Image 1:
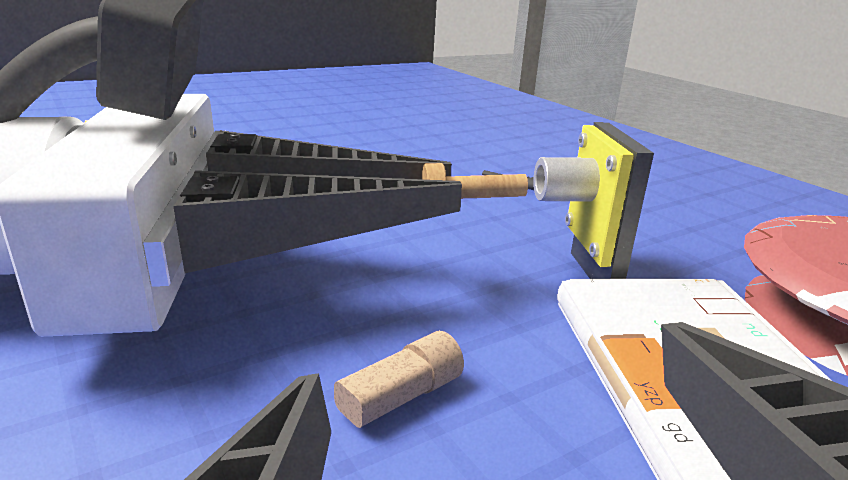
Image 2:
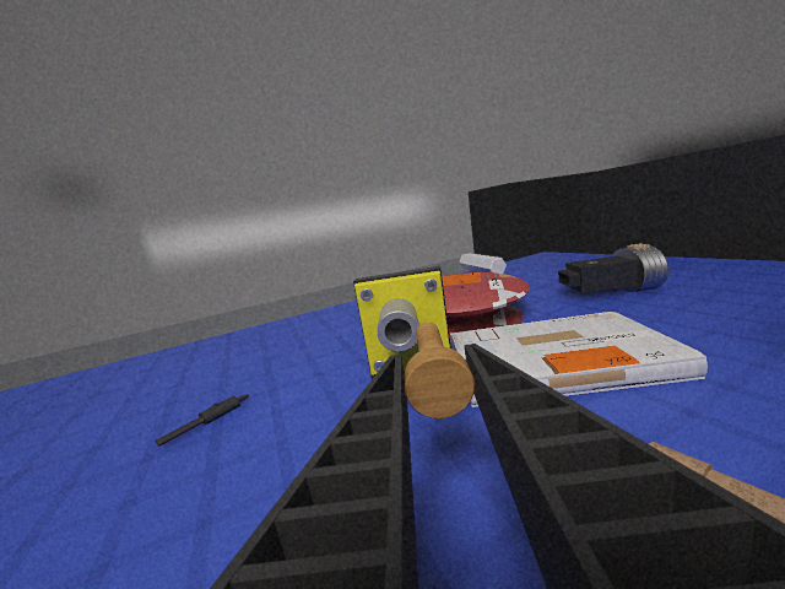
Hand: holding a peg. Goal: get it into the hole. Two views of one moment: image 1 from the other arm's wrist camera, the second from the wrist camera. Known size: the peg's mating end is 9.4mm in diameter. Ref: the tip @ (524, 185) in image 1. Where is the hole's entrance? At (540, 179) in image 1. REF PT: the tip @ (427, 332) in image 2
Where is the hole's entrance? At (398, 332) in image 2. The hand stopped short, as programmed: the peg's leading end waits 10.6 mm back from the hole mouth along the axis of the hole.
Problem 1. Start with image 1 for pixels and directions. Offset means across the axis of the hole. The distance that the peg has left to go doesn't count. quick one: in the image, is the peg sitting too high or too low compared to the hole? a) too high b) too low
b

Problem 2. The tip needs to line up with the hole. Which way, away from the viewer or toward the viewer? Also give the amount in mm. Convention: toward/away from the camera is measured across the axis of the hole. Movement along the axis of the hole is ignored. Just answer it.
Away, 12.4 mm

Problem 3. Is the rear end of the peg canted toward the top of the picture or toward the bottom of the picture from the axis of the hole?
Down

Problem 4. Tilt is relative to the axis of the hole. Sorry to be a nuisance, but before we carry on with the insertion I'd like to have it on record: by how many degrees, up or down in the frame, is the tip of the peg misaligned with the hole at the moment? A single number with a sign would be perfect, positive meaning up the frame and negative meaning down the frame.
+2°

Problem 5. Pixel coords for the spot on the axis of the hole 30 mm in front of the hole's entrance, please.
(473, 178)

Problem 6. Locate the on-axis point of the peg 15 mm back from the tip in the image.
(489, 186)

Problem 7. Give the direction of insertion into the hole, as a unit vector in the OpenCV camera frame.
[0.99, 0.00, 0.14]

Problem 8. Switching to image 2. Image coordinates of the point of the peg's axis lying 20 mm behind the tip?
(432, 354)

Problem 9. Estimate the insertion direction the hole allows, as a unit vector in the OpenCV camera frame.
[0.00, -0.23, 0.97]

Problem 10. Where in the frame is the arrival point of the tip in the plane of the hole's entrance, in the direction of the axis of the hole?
(425, 324)

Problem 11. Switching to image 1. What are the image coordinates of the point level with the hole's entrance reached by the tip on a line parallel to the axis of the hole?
(549, 185)
